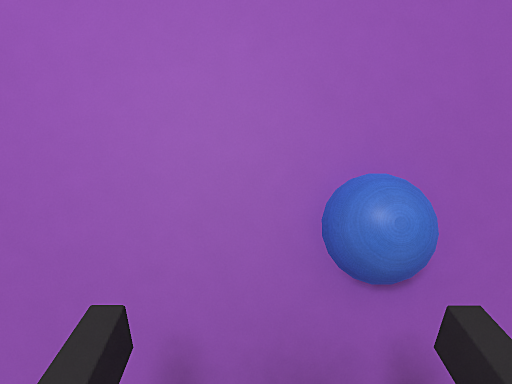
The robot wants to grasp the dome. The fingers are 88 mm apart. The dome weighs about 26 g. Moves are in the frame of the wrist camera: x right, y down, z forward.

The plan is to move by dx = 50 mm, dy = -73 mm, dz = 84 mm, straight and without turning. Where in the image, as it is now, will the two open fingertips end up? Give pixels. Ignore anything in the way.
(282, 127) and (444, 128)

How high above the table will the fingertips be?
-2 mm

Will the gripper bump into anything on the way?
Yes.
